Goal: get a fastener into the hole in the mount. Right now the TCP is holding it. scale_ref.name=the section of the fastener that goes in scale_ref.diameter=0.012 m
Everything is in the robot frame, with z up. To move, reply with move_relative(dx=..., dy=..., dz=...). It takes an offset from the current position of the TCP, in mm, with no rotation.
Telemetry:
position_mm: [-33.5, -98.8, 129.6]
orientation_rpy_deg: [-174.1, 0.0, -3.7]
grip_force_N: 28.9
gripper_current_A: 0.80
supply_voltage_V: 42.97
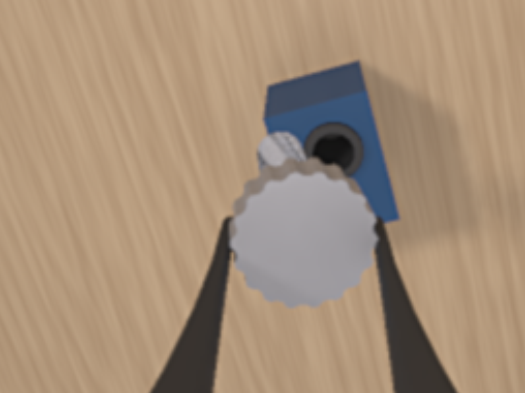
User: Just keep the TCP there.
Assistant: move_relative(dx=0.0, dy=0.0, dz=0.0)
